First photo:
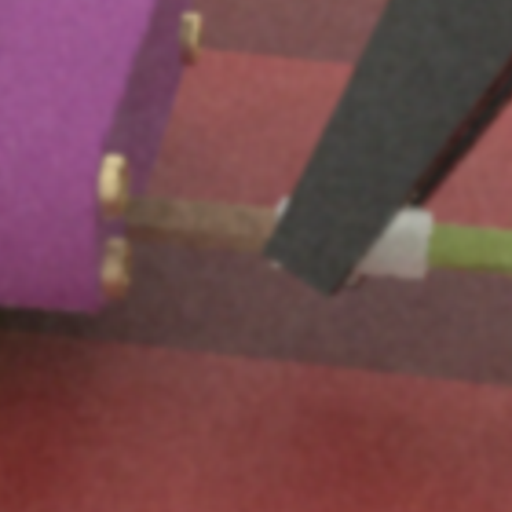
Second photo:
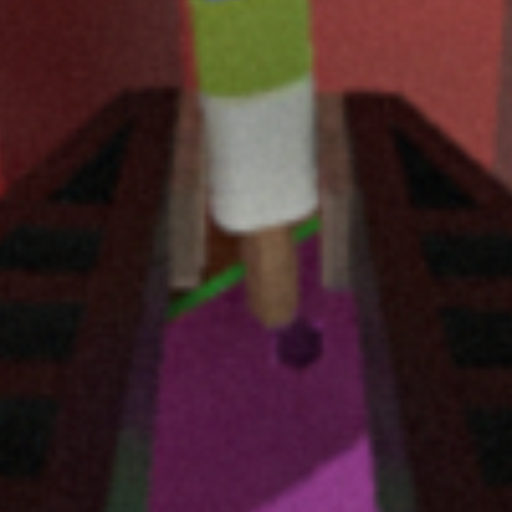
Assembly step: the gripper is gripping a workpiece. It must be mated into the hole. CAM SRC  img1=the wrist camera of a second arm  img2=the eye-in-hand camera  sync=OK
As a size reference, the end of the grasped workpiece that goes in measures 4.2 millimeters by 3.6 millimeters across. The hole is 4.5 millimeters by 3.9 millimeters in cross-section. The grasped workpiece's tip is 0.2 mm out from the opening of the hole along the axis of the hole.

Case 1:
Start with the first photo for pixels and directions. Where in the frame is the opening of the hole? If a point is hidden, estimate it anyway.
(124, 183)
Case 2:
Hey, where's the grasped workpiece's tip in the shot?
(127, 218)
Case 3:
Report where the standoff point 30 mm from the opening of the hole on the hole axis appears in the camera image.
(471, 212)
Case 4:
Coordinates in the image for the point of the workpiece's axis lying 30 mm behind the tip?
(470, 249)
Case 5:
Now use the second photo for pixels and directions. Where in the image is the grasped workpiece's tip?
(273, 305)
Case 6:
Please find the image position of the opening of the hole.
(298, 342)
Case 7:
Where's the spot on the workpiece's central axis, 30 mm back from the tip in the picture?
(253, 40)
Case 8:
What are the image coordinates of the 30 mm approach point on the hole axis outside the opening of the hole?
(280, 77)
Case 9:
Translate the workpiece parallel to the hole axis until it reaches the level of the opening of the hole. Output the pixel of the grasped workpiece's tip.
(274, 306)
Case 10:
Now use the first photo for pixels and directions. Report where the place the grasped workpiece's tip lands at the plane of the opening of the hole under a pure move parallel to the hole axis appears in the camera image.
(125, 217)
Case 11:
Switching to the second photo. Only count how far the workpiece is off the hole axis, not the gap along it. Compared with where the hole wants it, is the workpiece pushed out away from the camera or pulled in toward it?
Pushed out
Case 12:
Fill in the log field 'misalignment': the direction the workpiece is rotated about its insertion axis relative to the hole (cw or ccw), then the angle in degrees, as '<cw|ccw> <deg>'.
cw 20
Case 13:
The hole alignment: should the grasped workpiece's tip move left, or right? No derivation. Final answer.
Right
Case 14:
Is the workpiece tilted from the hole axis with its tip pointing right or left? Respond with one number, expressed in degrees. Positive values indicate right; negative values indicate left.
0
